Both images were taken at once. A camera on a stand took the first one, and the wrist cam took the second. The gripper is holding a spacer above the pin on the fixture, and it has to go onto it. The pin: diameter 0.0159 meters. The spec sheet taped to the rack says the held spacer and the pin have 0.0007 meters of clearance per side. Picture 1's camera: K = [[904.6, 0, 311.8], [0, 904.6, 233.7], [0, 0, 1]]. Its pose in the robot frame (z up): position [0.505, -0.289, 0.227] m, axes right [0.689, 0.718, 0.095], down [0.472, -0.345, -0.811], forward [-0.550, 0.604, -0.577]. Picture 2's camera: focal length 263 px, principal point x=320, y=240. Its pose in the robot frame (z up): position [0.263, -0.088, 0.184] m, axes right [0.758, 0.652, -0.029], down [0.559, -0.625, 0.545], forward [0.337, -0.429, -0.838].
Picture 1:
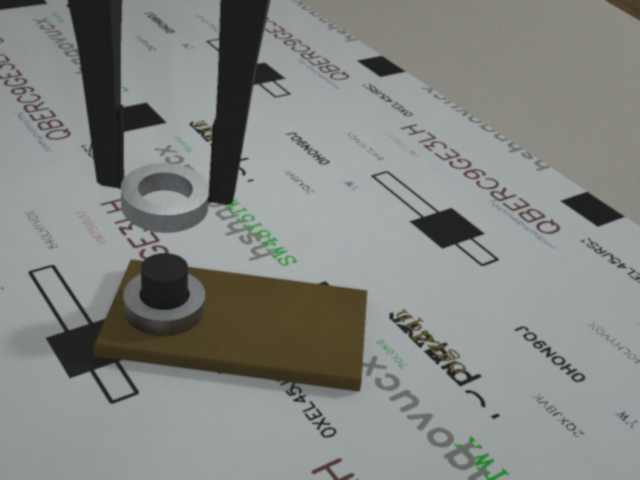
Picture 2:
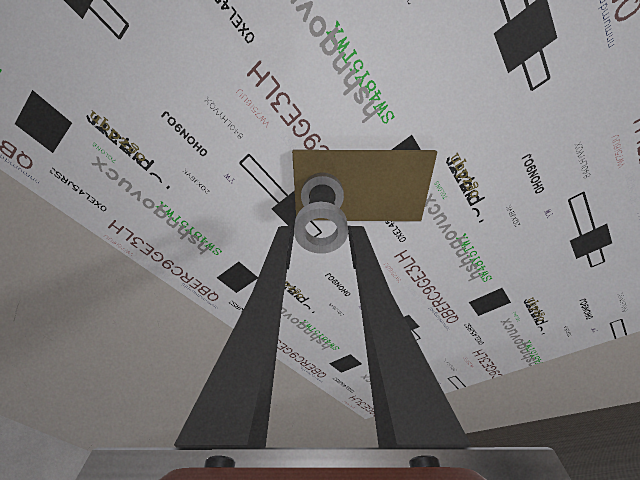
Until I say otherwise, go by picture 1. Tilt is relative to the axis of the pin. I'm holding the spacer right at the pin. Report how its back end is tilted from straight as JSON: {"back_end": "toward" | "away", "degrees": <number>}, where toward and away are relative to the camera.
{"back_end": "toward", "degrees": 3}
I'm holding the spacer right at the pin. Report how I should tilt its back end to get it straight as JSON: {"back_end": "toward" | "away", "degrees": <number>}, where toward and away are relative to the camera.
{"back_end": "away", "degrees": 3}
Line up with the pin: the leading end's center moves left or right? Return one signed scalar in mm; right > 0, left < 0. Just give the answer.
-0.1
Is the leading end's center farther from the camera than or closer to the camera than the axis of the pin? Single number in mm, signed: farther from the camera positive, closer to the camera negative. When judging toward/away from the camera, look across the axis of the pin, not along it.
0.0
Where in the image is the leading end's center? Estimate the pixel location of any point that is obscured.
x=165, y=206
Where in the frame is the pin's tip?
x=164, y=266
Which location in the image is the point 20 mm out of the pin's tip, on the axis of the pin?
x=164, y=218
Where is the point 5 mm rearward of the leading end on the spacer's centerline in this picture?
x=165, y=194
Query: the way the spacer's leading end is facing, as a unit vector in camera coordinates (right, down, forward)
[-0.12, 0.78, 0.62]
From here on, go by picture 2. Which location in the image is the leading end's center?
x=321, y=224
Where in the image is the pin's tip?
x=321, y=204
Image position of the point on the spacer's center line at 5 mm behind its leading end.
x=321, y=229
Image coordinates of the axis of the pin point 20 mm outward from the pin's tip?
x=321, y=220
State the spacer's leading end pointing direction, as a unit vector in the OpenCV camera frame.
[0.00, -0.59, 0.81]
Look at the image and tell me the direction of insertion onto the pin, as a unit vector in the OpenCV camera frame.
[0.03, -0.54, 0.84]
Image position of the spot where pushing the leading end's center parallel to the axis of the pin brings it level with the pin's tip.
x=322, y=204
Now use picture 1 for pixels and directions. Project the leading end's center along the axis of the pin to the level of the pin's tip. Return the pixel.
x=165, y=266
